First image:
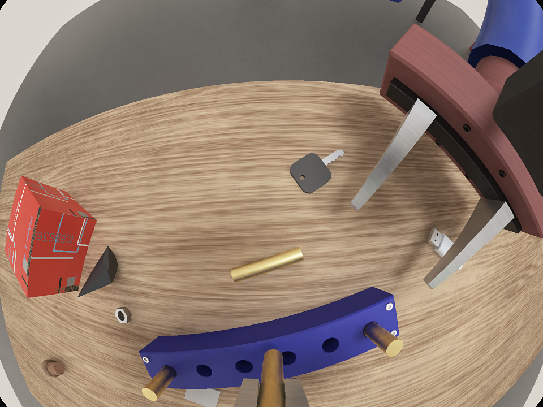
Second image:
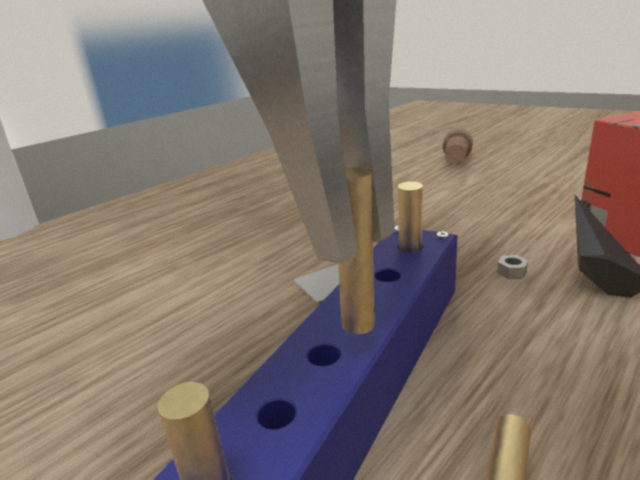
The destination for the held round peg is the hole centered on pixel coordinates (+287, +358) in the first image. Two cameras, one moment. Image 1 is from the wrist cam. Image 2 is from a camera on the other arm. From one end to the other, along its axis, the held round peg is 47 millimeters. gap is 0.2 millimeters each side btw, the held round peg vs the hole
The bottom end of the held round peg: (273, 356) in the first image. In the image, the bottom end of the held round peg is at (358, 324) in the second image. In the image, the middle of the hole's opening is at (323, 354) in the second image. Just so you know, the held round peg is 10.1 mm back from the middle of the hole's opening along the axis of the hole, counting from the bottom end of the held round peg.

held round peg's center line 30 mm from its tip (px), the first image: (271, 391)
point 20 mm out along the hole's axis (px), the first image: (290, 377)
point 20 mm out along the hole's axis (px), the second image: (318, 300)
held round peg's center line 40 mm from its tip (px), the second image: (353, 199)
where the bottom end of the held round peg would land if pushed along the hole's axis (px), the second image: (359, 350)
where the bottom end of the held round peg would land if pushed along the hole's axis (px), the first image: (273, 348)
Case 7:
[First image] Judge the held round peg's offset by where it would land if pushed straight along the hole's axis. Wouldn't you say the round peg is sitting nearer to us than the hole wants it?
Yes
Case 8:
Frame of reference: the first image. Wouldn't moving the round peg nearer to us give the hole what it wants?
No
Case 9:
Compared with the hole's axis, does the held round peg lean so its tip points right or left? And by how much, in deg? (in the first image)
right, 1 degree
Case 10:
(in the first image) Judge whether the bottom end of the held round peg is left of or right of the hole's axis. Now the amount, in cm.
left, 0.77 cm
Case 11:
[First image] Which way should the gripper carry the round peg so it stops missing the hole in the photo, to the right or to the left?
It should carry it to the right.
